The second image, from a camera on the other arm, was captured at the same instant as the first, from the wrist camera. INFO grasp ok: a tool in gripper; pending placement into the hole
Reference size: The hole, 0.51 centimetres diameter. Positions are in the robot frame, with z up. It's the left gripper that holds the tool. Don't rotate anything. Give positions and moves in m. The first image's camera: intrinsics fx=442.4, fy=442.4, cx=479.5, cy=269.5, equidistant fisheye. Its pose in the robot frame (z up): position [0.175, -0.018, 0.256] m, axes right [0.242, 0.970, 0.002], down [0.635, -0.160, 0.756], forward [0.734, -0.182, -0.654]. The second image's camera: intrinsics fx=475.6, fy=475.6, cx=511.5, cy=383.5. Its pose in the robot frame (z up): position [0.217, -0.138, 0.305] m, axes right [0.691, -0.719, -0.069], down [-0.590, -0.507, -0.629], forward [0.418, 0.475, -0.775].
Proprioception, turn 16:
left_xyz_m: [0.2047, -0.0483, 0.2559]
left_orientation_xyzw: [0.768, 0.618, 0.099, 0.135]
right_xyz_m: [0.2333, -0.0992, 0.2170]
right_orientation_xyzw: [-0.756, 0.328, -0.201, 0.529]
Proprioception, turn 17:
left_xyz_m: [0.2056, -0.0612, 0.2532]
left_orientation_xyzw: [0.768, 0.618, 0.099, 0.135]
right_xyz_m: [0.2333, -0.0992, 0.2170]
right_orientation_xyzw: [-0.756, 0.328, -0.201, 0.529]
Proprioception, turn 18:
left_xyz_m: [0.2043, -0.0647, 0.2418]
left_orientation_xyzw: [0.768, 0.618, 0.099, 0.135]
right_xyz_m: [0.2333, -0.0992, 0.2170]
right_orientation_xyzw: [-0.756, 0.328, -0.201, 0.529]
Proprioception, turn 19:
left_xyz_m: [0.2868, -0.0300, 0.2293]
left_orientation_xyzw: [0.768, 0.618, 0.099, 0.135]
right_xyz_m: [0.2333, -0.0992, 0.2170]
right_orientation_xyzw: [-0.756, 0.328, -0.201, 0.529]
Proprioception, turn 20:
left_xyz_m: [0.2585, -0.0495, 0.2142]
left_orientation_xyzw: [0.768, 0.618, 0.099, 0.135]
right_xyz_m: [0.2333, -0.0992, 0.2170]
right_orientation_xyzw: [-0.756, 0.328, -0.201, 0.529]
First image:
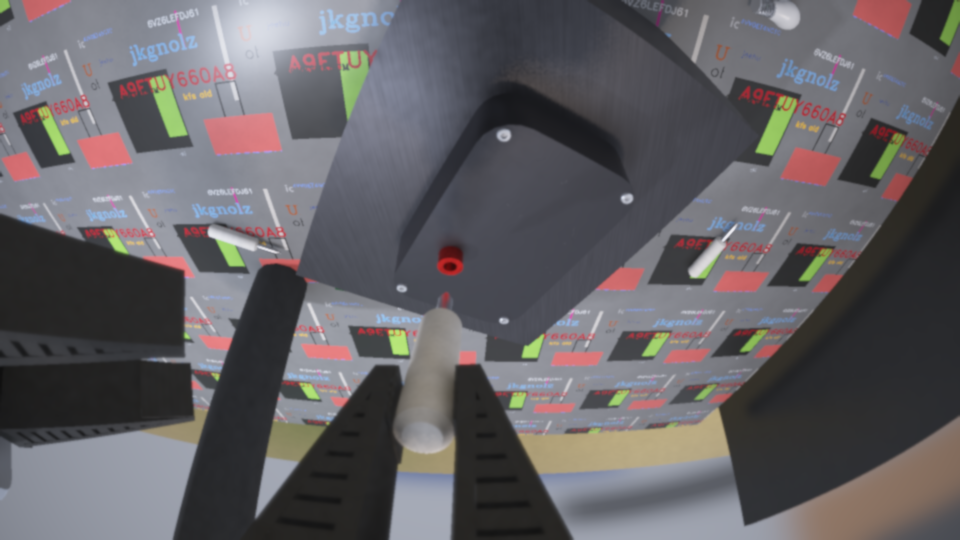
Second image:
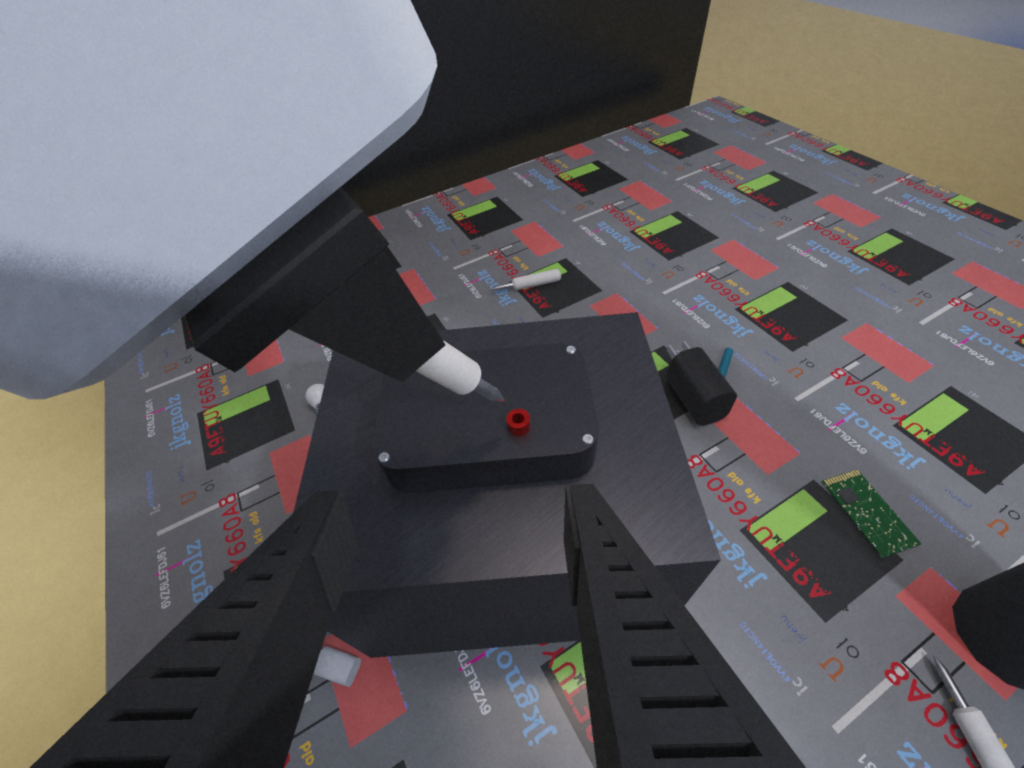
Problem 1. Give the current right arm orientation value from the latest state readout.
[-0.756, 0.328, -0.201, 0.529]
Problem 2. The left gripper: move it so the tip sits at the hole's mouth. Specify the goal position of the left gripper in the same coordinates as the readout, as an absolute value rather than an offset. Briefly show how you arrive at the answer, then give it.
Now at [0.2585, -0.0495, 0.2142]
Move by [0.0052, -0.0011, -0.0160]
x: 0.2585 + 0.0052 = 0.2637
y: -0.0495 - 0.0011 = -0.0506
z: 0.2142 - 0.0160 = 0.1982
Final answer: [0.2637, -0.0506, 0.1982]
